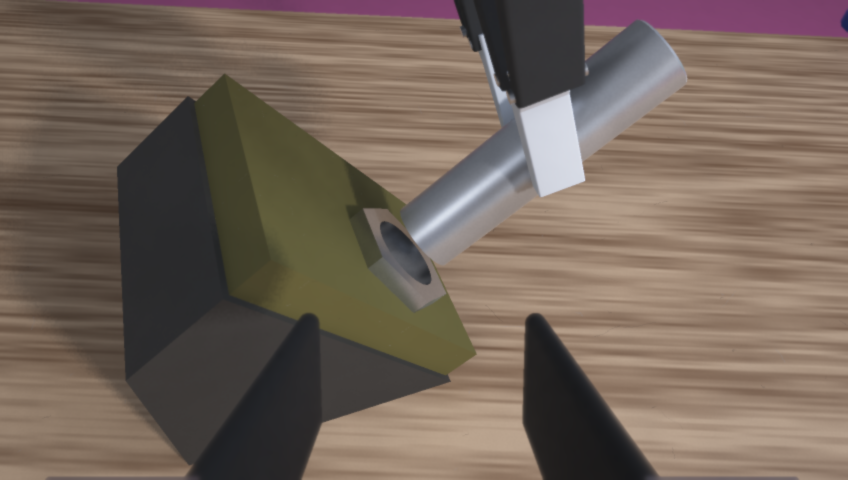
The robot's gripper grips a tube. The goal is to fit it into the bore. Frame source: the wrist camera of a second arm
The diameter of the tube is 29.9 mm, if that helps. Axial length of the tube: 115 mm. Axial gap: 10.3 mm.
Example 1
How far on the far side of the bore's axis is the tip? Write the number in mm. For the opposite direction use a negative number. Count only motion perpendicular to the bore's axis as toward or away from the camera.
0.5
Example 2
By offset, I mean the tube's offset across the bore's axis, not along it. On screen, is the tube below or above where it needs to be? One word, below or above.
above
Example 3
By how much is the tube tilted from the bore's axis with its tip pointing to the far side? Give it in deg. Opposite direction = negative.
0
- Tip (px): [423, 236]
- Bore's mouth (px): [406, 252]
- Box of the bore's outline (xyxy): [379, 221, 431, 284]
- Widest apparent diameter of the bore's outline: 78 px
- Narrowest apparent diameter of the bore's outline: 24 px
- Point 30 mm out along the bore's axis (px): [461, 209]
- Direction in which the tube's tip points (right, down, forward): [-0.76, 0.59, 0.27]
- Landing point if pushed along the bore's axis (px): [405, 250]
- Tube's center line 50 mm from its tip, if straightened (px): [520, 161]
